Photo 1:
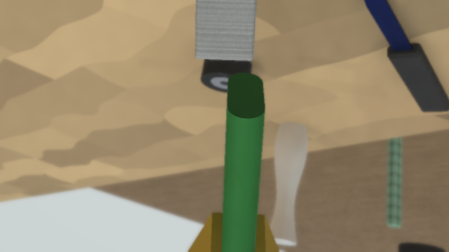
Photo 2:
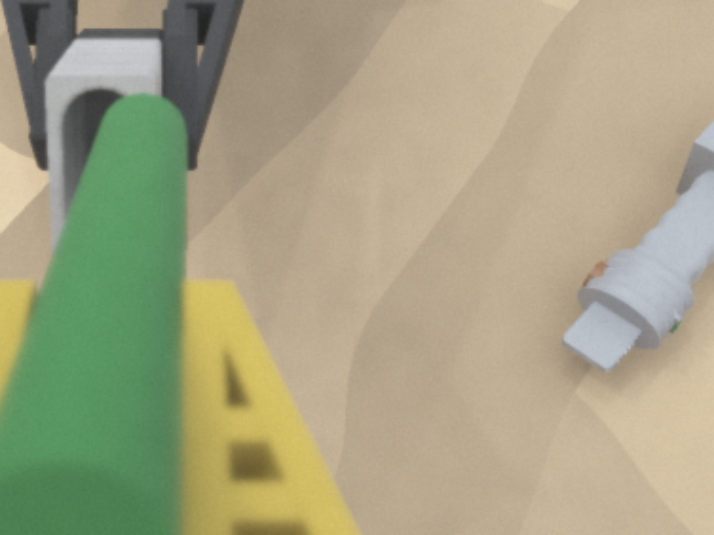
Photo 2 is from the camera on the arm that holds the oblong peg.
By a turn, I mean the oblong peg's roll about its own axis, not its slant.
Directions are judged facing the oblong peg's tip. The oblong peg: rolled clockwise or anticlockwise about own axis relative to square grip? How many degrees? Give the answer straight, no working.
0°
